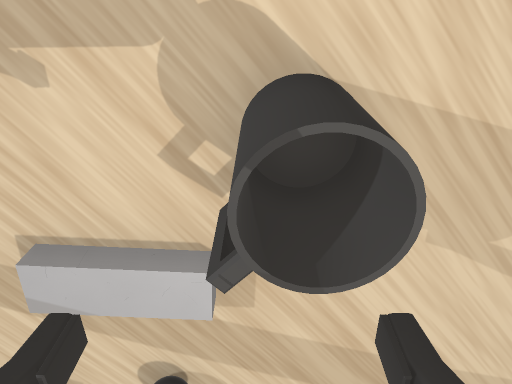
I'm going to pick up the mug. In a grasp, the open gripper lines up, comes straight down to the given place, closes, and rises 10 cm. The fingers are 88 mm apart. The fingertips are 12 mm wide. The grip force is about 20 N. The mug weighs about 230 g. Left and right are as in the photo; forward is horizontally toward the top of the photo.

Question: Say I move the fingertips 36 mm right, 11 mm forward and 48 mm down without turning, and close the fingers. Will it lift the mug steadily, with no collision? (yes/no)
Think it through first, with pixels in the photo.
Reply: Open fingertips: [218, 217] and [438, 216]
Their height above the table: 92 mm
Way in: clear.
The fingers overlap it by 8 mm from their tips.
Width at the pads: 74 mm
Once gripped, the pads press on it head-on.
Weight: about 230 g
Center of mass: [299, 170], 5 mm horizontally from the middle of where it's gripped
The pads can hold that.
Answer: yes

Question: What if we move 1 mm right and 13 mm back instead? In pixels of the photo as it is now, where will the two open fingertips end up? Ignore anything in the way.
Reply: [97, 357] and [374, 358]

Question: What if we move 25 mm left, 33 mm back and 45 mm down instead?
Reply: [87, 303] and [281, 303]
